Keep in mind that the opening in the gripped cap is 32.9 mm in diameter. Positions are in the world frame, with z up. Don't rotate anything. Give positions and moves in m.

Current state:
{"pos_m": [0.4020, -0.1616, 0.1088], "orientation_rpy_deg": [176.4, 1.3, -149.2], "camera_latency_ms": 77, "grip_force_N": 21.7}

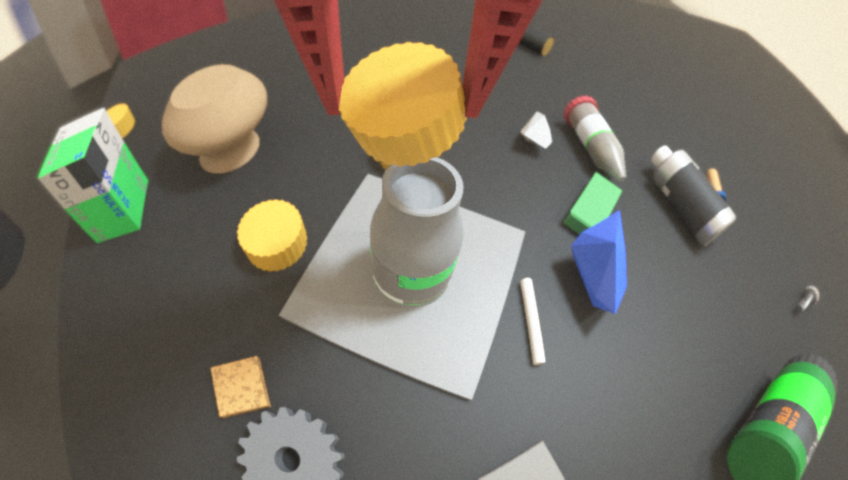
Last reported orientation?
[176.4, 1.3, -149.2]
